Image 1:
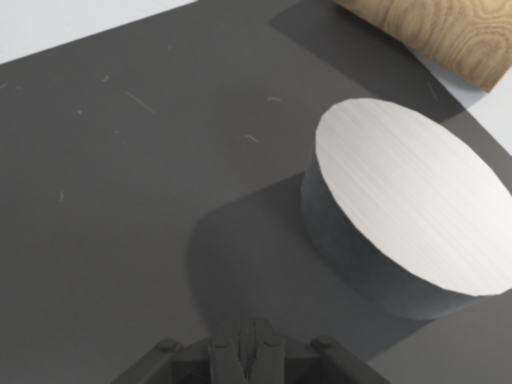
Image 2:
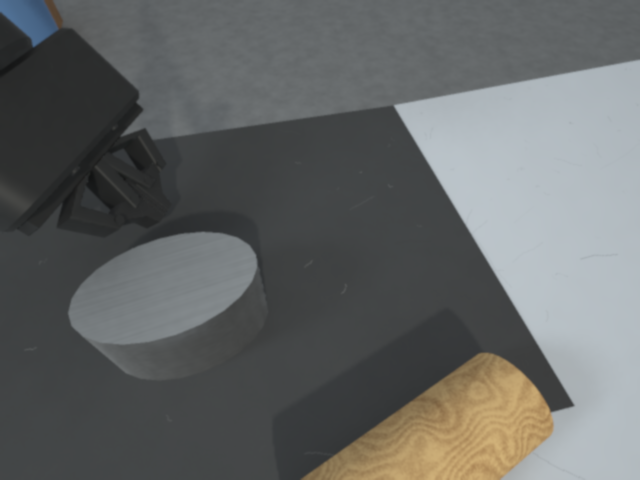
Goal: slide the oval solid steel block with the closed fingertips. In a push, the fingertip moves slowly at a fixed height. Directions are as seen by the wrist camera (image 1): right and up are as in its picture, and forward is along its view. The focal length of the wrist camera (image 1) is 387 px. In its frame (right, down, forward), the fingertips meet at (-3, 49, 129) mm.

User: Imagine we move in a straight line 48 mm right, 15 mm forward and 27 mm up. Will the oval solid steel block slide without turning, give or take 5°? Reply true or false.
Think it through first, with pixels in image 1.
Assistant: The push goes from (247, 340) to (378, 251).
In image 1, it goes mostly right.
The center of mass is at (393, 211). Projected to the push's height, it's at (386, 219).
The push's line passes below the center of mass.
Pushing right, below the center of mass, turns it counterclockwise.
Answer: false

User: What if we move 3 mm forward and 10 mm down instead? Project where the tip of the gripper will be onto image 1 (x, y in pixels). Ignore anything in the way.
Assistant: (247, 365)
